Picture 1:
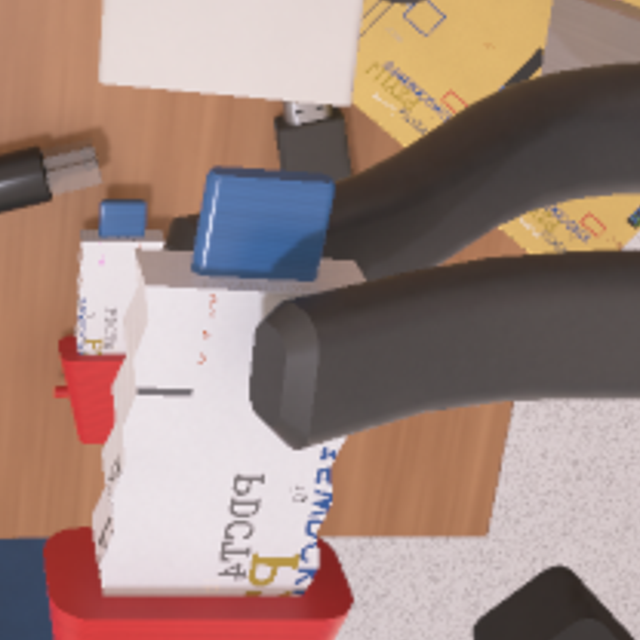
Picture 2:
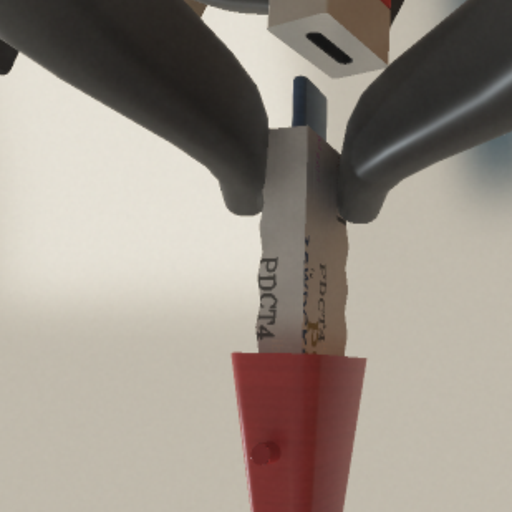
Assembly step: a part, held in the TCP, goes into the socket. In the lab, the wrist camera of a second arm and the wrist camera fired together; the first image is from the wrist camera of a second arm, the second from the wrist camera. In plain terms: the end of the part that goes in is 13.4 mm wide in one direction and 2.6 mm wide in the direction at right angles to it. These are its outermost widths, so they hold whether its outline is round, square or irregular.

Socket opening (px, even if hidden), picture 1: (226, 72)
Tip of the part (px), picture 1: (272, 174)
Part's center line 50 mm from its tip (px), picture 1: (195, 587)
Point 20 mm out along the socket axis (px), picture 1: (209, 255)
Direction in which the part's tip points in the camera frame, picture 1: [0.16, -0.95, -0.29]
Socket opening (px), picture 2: (330, 48)
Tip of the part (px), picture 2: (310, 88)
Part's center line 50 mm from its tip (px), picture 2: (303, 367)
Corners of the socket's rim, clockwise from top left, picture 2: (304, 35), (317, 31), (354, 61), (341, 64)
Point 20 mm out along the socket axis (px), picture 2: (324, 148)
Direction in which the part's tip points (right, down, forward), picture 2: [0.02, -0.98, 0.17]
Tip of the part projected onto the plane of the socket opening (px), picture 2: (314, 36)
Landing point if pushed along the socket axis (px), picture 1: (283, 77)
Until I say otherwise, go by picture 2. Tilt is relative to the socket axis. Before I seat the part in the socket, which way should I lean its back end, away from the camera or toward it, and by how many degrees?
Toward the camera, by 4 degrees.
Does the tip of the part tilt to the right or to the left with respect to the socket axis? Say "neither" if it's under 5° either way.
neither
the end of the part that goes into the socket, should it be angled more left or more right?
right
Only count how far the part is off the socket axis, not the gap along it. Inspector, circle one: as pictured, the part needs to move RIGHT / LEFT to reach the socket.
Right
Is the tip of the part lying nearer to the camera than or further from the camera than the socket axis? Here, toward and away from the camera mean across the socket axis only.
Nearer
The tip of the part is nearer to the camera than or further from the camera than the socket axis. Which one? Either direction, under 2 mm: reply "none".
Nearer
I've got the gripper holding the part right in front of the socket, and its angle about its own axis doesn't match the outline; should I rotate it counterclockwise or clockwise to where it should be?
Rotate it 13° counterclockwise.
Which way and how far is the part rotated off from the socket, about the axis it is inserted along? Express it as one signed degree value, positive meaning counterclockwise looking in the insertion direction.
-13°
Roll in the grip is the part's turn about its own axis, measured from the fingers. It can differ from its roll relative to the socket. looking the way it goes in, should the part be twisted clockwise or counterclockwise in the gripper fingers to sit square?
clockwise
